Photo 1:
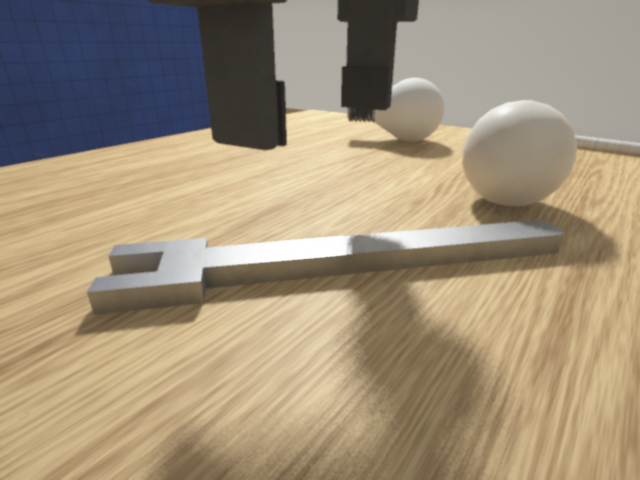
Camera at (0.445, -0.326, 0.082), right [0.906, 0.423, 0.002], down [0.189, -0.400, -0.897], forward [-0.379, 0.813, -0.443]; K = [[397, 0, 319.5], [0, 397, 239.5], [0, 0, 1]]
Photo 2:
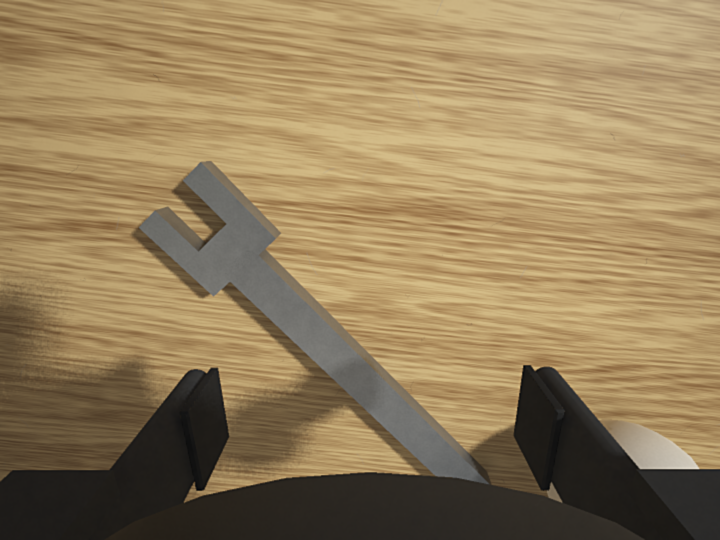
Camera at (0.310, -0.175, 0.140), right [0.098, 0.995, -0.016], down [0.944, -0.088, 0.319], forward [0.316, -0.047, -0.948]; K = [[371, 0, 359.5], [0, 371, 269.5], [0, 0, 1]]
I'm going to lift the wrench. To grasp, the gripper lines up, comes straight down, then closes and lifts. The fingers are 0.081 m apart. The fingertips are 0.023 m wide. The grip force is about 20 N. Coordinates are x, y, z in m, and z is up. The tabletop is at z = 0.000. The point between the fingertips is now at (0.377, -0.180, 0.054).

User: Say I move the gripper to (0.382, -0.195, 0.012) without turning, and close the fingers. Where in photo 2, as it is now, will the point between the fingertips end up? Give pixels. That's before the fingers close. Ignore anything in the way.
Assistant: (331, 345)

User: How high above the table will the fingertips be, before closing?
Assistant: 0.012 m

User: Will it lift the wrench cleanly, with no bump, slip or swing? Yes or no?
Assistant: No

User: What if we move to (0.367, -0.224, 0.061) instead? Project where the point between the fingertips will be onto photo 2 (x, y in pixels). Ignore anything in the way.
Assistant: (198, 399)

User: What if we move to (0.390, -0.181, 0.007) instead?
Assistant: (371, 352)
